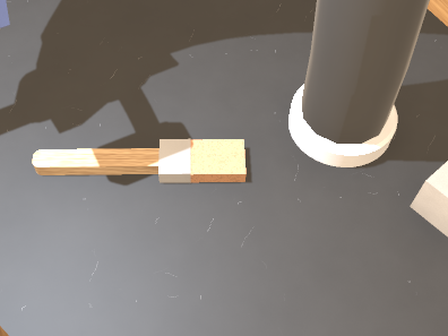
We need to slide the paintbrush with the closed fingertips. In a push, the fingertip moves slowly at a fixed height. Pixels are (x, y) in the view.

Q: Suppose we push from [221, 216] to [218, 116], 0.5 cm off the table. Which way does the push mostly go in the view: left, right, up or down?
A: up

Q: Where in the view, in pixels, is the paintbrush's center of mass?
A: [154, 161]

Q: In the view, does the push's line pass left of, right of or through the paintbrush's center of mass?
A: Right of it

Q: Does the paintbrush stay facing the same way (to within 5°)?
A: No.
